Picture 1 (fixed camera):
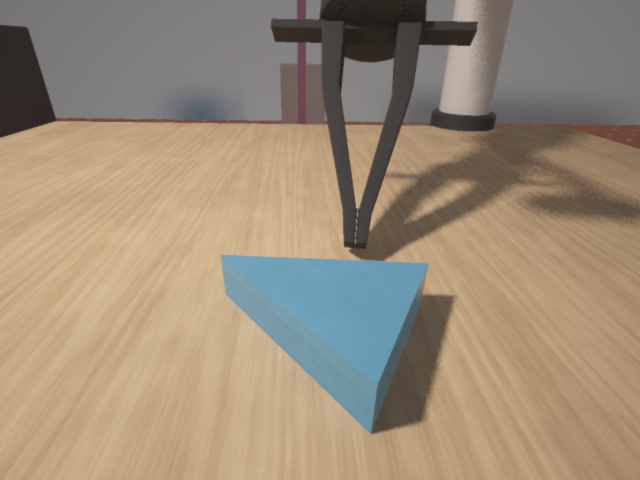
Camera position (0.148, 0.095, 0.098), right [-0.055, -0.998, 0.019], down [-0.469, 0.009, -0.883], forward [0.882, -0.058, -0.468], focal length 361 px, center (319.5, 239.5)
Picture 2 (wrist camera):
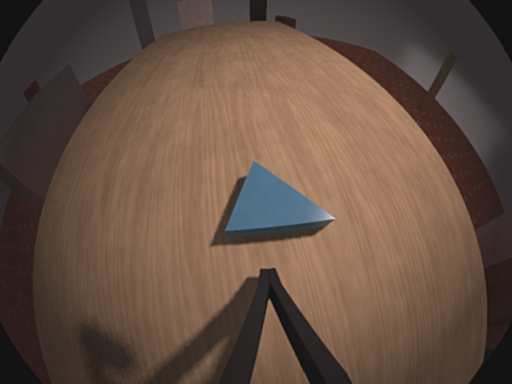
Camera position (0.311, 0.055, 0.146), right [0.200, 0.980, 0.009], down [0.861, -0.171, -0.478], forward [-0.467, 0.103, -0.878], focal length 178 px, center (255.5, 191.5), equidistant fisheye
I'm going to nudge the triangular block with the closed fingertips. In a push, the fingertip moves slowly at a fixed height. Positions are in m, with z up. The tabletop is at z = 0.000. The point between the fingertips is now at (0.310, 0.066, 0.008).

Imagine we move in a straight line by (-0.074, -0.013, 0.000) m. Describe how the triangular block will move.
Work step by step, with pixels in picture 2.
The push goes from (267, 276) to (235, 193).
In picture 2, it goes mostly up.
The center of mass is at (271, 206).
The push's line passes left of the center of mass.
Pushing up, left of the center of mass, turns it clockwise.
Answer: It slides, and turns clockwise by about 50° (seen from above).
